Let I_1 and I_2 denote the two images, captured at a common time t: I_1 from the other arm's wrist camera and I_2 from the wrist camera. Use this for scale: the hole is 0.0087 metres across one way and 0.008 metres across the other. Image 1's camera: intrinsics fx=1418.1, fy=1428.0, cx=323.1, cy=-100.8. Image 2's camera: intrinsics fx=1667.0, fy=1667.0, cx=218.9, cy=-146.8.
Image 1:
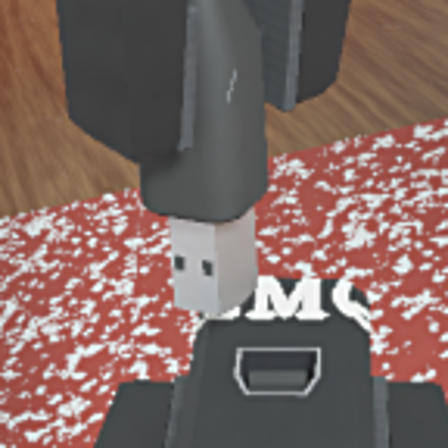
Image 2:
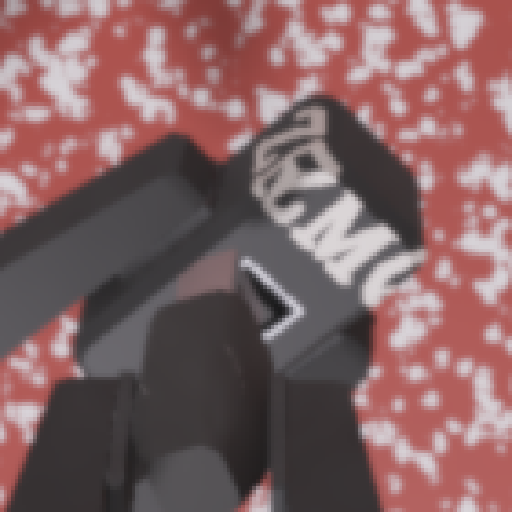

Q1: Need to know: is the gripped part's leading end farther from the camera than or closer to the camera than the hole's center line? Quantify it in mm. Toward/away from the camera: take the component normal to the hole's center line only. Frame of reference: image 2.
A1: 7.1 mm closer
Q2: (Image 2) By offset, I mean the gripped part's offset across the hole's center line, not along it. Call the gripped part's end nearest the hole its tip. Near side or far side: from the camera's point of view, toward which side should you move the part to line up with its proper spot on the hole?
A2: Far side
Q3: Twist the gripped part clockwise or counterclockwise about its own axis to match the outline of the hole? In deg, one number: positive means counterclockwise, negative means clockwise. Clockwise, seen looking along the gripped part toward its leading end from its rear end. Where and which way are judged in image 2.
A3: +23
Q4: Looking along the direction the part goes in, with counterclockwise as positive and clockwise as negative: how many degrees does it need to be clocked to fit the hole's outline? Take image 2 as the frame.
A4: 23°
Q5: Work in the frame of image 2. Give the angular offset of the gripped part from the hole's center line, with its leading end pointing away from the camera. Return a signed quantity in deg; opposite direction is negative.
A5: +4
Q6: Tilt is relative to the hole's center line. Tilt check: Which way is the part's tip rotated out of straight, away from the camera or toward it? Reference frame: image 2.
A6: The tip is rotated 4° away from the camera.
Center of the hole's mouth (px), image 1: [277, 370]
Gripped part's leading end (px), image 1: [212, 297]
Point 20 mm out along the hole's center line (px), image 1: [275, 209]
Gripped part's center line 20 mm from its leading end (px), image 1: [201, 130]
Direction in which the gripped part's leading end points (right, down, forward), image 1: [0.04, 0.97, 0.24]
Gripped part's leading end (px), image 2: [218, 287]
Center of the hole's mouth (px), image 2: [248, 306]
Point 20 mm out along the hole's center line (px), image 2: [238, 414]
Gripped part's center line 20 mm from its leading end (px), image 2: [206, 388]
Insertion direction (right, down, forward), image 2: [0.07, -0.32, 0.94]
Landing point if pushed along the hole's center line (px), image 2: [223, 251]
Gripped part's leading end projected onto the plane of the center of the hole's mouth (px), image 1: [214, 354]
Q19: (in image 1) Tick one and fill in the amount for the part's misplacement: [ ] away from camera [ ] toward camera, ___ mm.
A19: Away from camera, 3.5 mm
